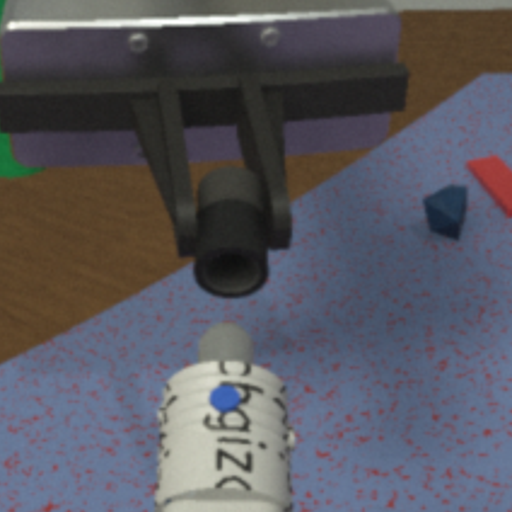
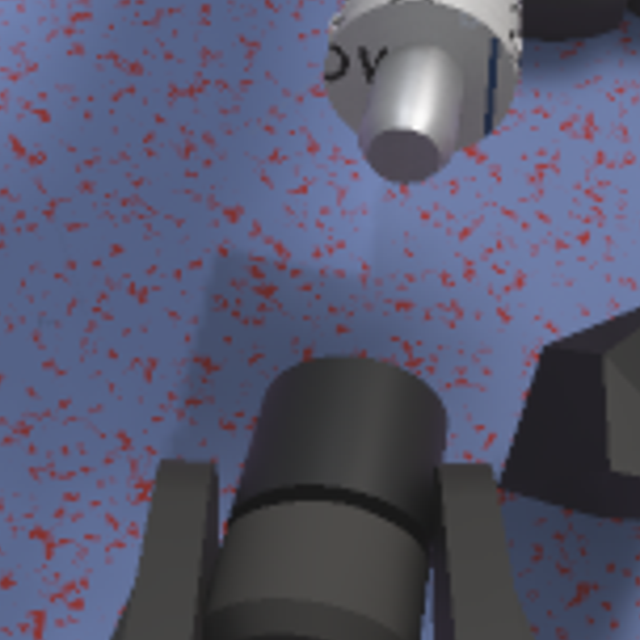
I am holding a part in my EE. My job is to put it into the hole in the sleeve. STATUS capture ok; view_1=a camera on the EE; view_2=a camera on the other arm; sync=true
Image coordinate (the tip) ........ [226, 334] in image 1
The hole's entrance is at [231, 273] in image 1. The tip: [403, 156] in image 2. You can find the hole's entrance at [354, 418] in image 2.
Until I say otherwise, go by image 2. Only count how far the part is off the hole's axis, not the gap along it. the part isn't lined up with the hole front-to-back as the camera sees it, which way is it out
forward, toward the camera

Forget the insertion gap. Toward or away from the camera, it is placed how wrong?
Too much toward the camera
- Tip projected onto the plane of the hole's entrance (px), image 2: [370, 332]
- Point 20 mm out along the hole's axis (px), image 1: [231, 347]
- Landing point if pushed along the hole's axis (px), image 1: [226, 236]
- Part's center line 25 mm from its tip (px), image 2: [429, 28]
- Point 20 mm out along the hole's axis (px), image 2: [382, 275]
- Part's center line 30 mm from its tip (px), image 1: [224, 481]
